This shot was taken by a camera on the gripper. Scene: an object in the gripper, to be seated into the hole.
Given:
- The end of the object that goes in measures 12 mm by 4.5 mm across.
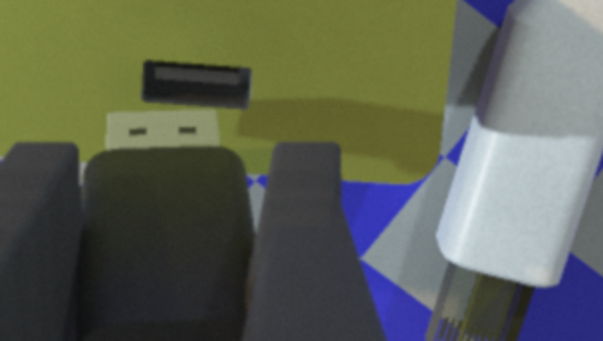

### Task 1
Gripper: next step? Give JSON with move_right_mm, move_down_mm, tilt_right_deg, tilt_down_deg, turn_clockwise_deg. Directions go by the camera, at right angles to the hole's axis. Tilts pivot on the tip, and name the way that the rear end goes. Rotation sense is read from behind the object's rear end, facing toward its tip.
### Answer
{"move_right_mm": 3.5, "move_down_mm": -2.7, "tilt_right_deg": -4, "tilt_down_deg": -8, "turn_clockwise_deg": 5}
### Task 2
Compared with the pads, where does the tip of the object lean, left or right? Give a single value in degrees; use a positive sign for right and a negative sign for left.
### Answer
-7
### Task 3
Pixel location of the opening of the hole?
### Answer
(196, 84)
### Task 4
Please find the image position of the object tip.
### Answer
(162, 128)
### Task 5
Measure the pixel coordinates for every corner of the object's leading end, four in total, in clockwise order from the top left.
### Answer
(106, 111), (216, 108), (216, 145), (108, 149)
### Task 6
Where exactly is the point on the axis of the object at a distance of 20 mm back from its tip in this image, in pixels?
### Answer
(166, 209)
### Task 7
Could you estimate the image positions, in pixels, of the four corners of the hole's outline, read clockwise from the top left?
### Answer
(143, 59), (252, 67), (249, 110), (140, 102)
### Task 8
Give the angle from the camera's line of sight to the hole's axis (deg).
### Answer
14 degrees
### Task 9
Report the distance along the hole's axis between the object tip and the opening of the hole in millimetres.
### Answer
Can't tell exactly from nearly end-on: about 0 to 17 mm. A look from the side would settle it.
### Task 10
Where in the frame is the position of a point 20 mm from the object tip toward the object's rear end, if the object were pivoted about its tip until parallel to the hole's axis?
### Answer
(150, 182)
